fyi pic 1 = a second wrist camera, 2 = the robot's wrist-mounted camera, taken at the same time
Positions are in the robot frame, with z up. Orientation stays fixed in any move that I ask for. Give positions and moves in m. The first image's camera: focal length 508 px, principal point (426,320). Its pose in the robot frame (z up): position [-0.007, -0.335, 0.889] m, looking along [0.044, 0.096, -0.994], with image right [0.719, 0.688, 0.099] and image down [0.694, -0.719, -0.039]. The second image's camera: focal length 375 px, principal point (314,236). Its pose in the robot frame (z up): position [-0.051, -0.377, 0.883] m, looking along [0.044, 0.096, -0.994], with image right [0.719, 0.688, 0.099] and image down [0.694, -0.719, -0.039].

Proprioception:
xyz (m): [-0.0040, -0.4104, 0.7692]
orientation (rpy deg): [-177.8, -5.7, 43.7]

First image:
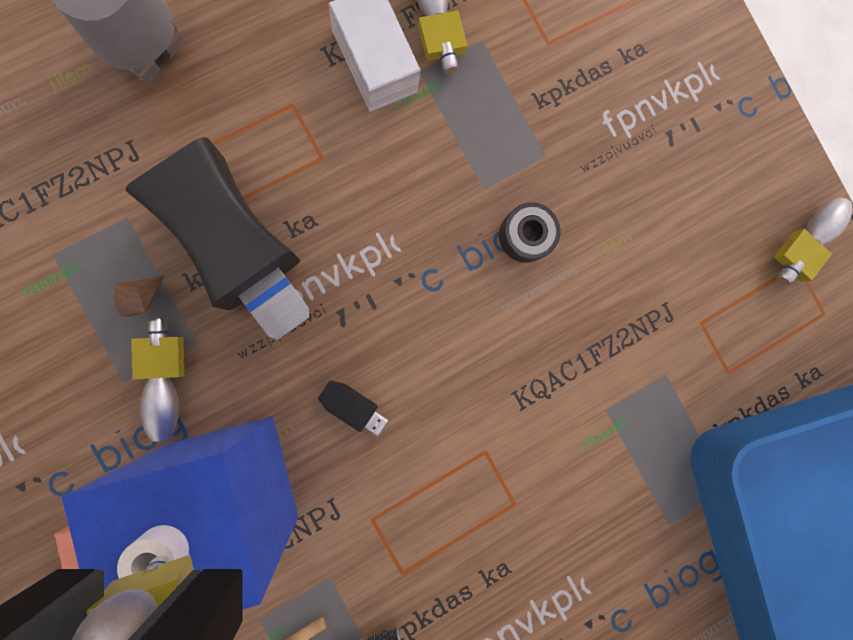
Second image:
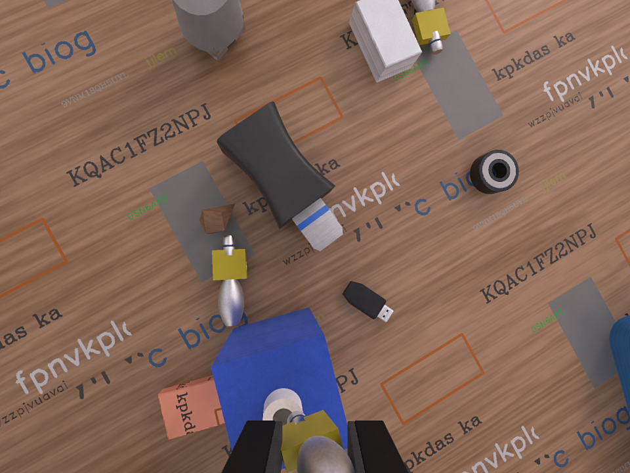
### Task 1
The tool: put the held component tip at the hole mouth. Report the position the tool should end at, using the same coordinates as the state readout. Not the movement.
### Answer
[-0.0072, -0.4134, 0.7681]
